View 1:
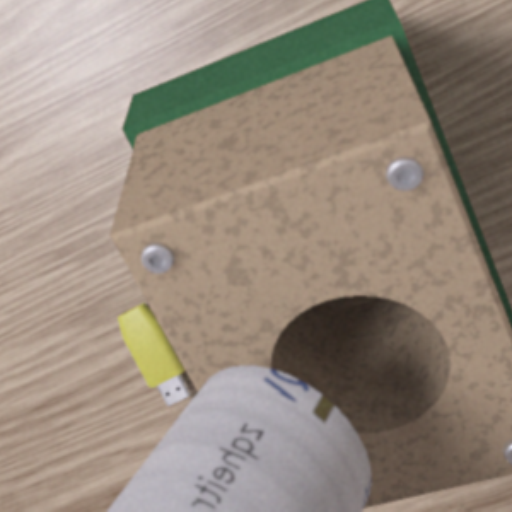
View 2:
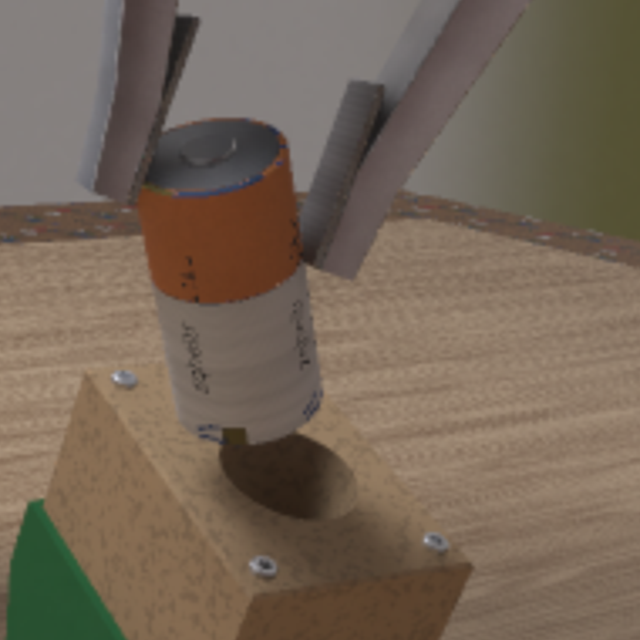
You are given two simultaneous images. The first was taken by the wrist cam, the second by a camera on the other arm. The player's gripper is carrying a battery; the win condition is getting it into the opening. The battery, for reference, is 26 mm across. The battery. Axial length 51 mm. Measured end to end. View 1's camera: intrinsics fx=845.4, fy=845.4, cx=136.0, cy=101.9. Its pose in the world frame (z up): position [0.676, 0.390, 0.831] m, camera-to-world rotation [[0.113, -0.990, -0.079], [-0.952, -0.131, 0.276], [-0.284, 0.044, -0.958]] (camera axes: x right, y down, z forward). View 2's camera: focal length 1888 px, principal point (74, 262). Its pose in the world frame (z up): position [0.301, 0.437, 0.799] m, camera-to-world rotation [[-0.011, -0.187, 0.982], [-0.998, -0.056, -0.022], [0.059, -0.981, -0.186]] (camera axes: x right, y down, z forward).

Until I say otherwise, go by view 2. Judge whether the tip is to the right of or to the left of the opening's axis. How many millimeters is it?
11.1 mm left
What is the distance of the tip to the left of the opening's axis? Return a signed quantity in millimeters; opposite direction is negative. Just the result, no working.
11.1
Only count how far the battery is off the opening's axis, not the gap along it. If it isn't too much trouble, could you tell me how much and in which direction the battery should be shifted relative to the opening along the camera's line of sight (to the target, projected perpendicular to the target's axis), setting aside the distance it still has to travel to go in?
5.6 mm away from the camera
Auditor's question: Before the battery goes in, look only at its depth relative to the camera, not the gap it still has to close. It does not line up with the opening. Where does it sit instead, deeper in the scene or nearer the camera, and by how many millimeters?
Nearer the camera, 5.6 mm
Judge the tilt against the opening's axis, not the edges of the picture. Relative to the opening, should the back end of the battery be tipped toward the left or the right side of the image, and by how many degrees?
Toward the right side, 23 degrees
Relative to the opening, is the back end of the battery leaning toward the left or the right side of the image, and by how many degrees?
Toward the left side, 23 degrees
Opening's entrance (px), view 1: (359, 367)
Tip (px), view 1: (279, 445)
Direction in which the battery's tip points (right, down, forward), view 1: [0.52, -0.35, 0.78]
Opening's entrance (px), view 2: (289, 472)
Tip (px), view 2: (249, 401)
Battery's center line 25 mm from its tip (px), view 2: (229, 282)
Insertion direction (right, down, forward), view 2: [-0.24, 0.83, 0.50]
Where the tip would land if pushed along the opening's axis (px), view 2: (225, 466)
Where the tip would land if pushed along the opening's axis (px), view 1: (276, 371)
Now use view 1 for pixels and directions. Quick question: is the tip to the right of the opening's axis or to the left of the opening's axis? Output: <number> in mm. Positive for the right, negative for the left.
-12.4
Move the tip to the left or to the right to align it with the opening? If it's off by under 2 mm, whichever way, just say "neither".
Right
